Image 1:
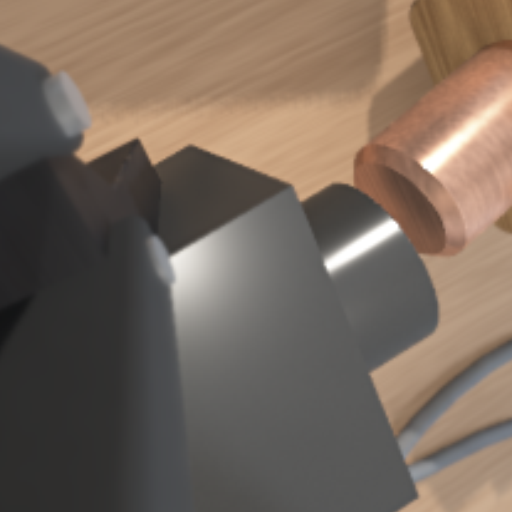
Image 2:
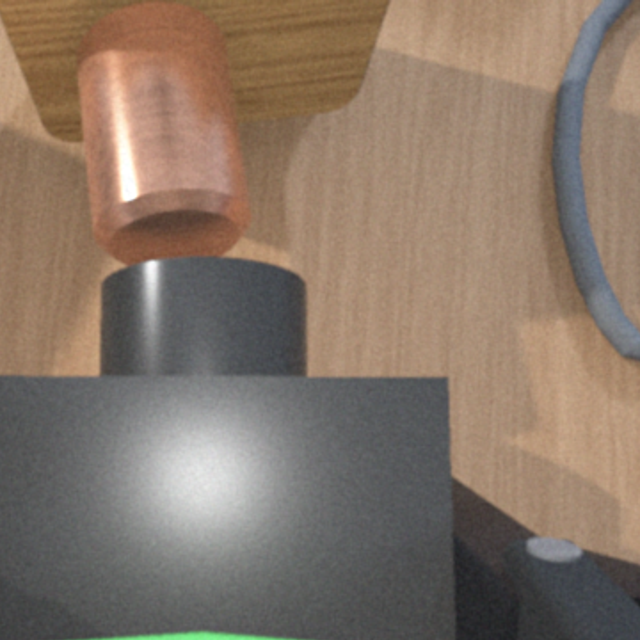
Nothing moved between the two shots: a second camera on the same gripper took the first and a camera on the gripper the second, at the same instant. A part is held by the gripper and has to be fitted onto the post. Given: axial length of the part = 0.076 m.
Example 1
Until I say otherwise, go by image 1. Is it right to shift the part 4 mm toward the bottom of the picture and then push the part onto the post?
No. That move goes the wrong way. Tilt the part's back end 9.0 degrees toward the bottom of the picture, pivoting on its leading end. Shift the part 4 mm toward the top of the picture. Then push it straight on.
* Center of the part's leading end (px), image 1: (376, 259)
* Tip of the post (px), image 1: (397, 209)
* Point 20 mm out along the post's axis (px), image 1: (308, 286)
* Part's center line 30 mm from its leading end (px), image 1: (221, 354)
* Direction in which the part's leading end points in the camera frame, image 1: [0.86, -0.51, 0.07]
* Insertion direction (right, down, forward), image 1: [0.77, -0.63, 0.11]
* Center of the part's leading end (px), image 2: (203, 289)
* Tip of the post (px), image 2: (174, 242)
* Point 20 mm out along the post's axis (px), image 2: (190, 373)
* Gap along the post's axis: 8 mm
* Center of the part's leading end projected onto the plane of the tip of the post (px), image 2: (196, 233)
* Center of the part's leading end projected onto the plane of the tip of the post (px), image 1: (413, 227)
